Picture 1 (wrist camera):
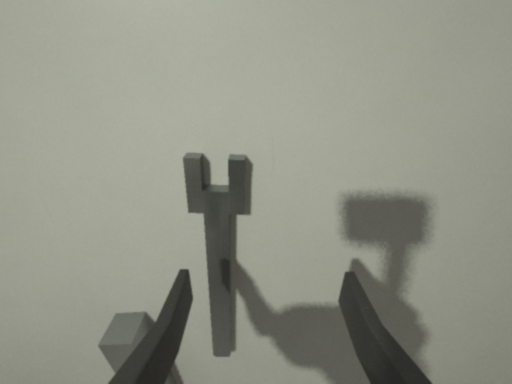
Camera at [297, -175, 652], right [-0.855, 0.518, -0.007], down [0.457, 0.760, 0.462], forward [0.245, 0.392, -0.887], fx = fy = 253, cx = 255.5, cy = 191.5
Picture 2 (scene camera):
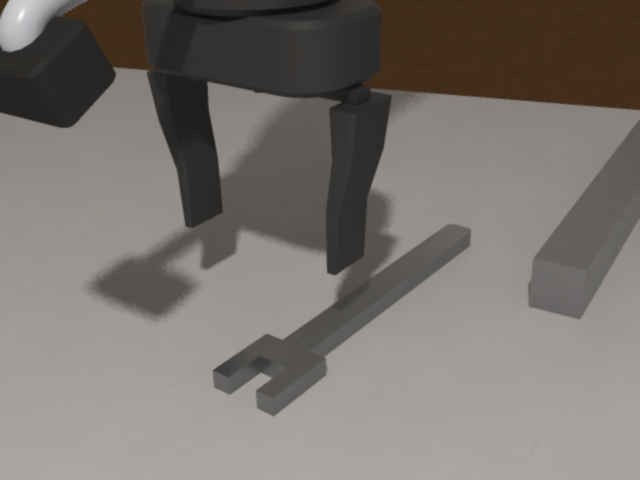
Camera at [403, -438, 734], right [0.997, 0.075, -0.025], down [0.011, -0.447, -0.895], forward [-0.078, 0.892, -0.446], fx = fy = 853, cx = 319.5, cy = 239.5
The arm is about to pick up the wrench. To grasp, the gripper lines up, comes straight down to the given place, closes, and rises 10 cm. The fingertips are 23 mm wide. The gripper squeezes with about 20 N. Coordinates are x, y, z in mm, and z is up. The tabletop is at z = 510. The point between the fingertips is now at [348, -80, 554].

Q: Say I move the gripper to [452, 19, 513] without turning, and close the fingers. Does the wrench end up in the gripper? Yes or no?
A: No

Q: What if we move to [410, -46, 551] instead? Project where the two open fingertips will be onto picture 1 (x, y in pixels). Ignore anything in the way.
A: [150, 347] and [273, 349]

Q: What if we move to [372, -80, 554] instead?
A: [157, 300] and [301, 302]
